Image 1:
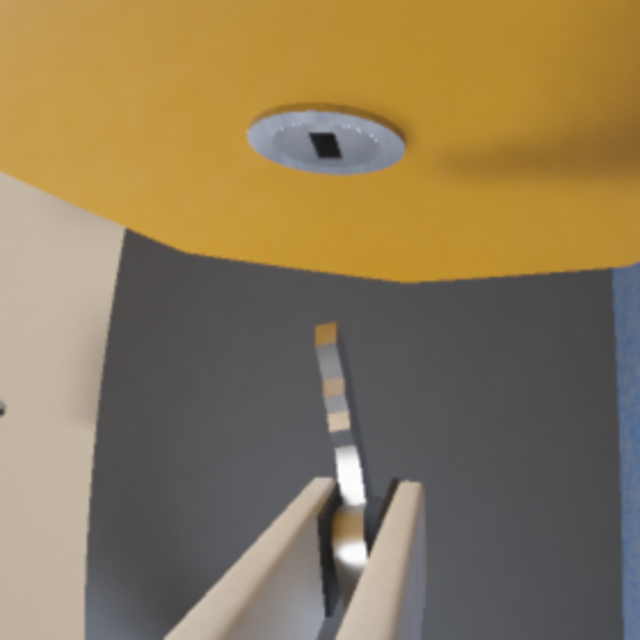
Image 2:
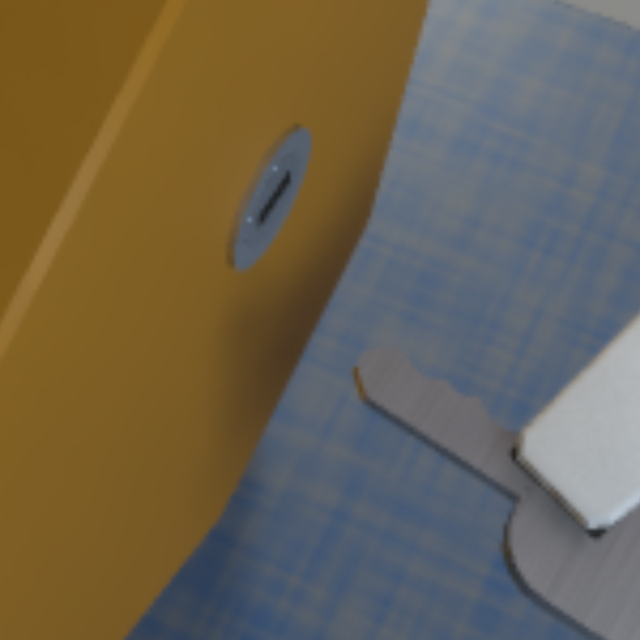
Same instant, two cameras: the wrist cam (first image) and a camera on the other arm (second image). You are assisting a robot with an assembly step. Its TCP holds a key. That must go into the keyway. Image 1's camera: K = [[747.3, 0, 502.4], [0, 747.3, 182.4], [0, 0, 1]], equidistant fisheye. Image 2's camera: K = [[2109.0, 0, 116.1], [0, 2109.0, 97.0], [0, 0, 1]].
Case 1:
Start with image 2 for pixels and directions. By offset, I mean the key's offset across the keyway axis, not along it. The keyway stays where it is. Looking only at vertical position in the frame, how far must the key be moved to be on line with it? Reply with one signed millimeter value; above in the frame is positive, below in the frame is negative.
+13 mm
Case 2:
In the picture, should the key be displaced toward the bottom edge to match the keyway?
No
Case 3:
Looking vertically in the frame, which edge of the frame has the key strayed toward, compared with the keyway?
The bottom edge
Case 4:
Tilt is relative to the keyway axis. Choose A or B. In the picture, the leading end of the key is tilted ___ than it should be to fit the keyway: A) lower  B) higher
B
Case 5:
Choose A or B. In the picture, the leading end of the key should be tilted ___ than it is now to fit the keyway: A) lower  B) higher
A
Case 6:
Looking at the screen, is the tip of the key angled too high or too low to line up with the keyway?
Too high
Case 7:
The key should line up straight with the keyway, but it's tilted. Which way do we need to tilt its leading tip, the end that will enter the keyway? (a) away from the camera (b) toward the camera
a
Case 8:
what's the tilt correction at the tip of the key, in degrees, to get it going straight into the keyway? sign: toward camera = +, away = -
-10°
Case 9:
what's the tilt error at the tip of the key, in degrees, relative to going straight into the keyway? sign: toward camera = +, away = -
+10°
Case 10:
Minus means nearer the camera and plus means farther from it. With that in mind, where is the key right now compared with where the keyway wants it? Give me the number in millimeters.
-7 mm
